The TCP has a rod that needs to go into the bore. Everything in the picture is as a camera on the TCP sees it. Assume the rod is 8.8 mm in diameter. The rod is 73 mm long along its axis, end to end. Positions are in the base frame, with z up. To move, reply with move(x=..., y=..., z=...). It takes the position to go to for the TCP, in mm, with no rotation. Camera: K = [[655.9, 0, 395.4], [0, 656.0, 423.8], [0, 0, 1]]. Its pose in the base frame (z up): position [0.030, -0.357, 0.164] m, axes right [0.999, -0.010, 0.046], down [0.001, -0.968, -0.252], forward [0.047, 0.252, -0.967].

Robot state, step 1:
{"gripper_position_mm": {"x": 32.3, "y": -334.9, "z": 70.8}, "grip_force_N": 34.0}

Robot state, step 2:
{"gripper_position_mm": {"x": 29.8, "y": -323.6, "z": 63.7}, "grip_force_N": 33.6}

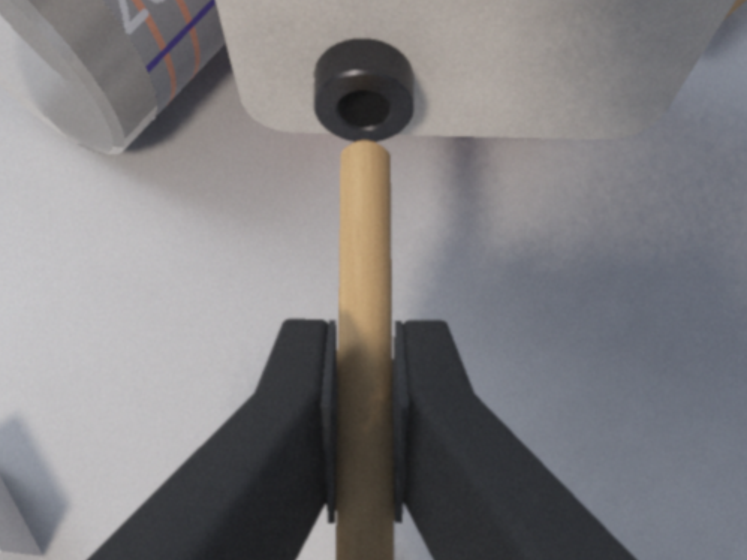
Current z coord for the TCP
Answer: 63.7 mm
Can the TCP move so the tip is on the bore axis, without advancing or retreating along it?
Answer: move(x=29.5, y=-323.6, z=67.0)
